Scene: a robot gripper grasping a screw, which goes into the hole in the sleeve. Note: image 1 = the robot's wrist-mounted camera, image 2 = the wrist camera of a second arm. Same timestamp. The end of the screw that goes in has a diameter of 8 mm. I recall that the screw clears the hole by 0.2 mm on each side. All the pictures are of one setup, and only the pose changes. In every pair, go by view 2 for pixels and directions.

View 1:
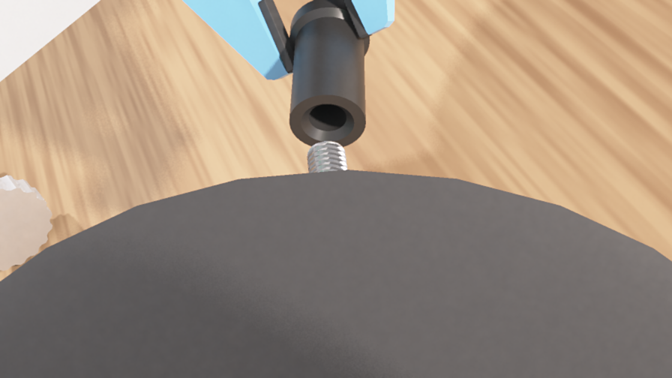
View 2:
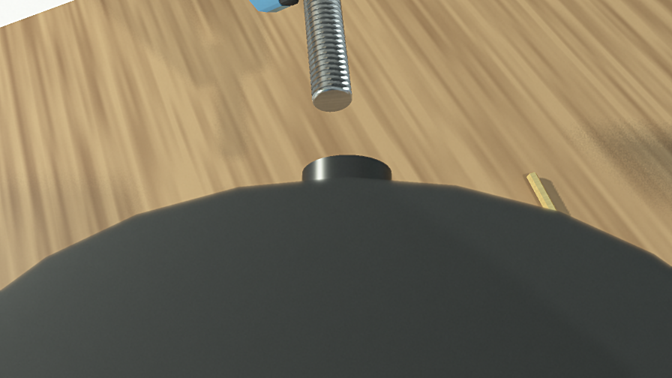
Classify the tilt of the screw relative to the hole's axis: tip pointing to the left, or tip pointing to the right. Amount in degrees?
5° right

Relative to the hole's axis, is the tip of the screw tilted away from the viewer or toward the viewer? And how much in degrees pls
3° toward
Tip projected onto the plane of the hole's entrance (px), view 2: (332, 165)

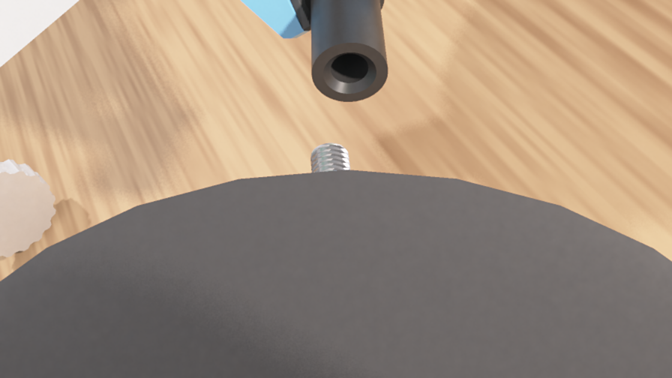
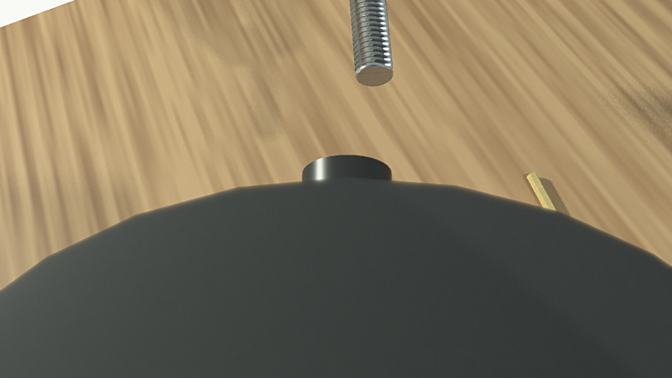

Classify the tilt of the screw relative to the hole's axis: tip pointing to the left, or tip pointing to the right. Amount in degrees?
3° right

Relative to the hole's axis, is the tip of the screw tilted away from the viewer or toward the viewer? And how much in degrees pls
1° toward
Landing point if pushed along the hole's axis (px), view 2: (377, 174)

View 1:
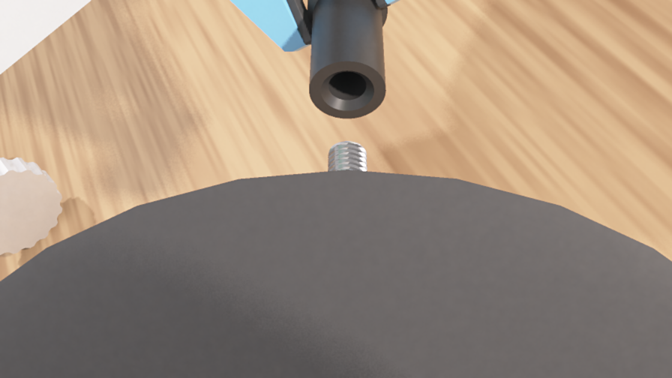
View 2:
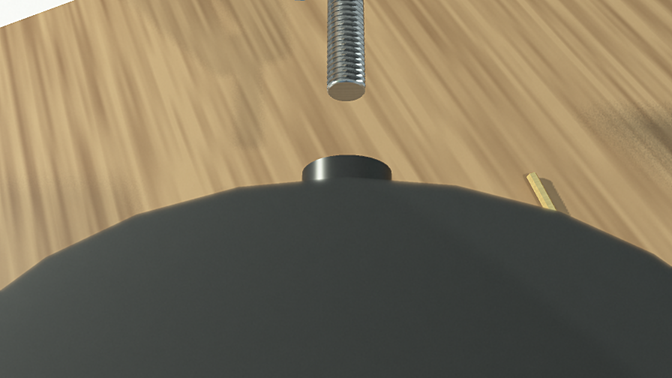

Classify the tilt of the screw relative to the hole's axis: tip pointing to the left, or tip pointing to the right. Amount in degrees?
0°

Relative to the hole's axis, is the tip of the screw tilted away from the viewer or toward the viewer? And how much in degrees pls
0°
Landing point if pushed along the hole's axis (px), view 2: (346, 174)

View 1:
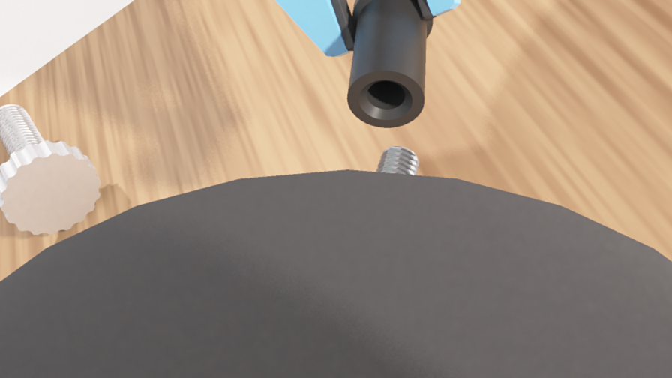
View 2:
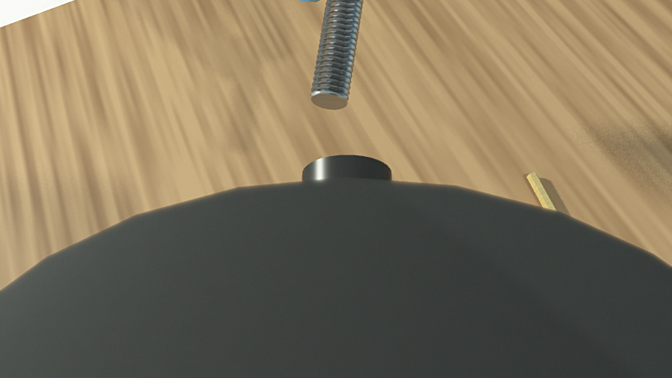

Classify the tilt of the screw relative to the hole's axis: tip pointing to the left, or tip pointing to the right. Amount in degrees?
8° left

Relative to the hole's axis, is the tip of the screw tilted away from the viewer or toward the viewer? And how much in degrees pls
6° away
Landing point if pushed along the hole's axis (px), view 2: (328, 179)

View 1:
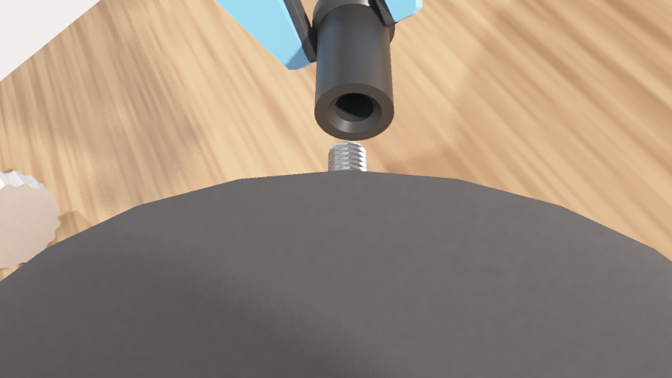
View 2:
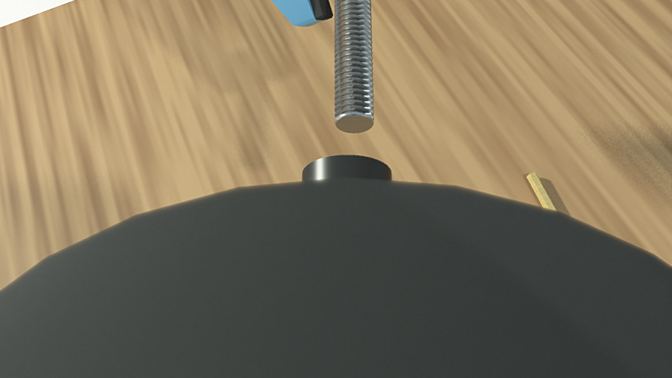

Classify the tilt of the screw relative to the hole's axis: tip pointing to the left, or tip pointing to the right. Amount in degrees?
0°

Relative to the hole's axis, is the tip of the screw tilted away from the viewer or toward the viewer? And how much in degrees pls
0°
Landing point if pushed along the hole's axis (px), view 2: (355, 174)

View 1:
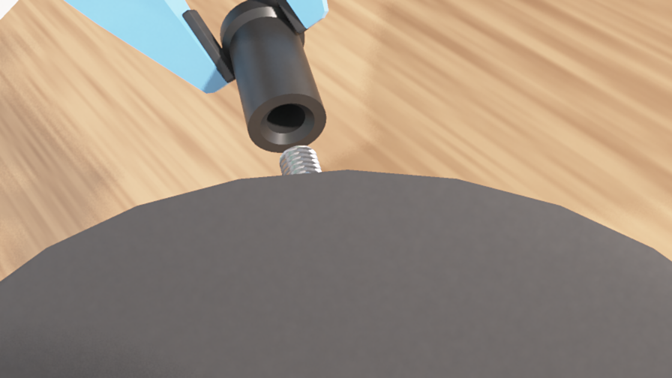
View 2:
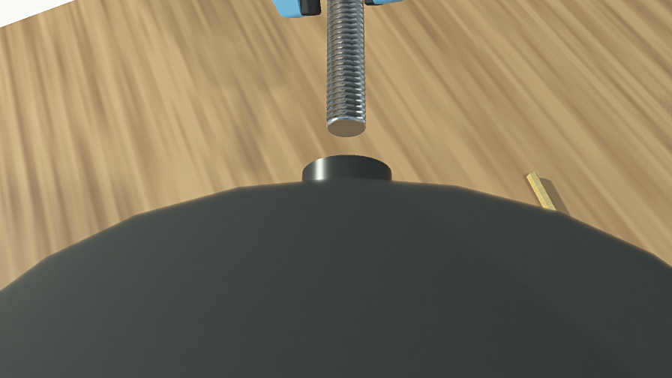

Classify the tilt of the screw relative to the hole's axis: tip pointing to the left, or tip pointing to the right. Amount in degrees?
0°

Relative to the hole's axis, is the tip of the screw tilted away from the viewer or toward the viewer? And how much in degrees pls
0°
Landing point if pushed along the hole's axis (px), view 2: (346, 175)
